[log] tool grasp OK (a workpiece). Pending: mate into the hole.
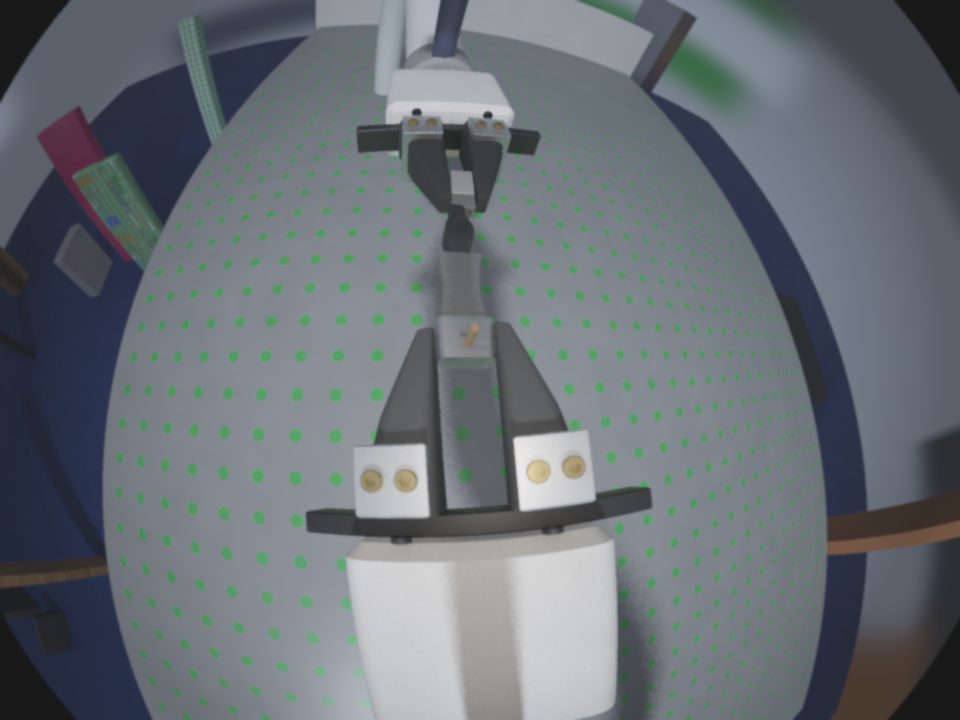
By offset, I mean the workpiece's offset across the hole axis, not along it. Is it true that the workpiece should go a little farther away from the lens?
Yes
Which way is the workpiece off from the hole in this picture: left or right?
left
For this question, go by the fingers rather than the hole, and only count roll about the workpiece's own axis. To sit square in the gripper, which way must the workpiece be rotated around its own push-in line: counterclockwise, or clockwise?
It must be rotated counterclockwise, by 13 degrees.
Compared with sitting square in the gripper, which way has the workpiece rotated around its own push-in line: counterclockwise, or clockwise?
It has rotated clockwise, by 13 degrees.
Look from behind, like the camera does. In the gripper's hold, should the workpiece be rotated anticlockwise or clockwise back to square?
It should be rotated anticlockwise by 13 degrees.
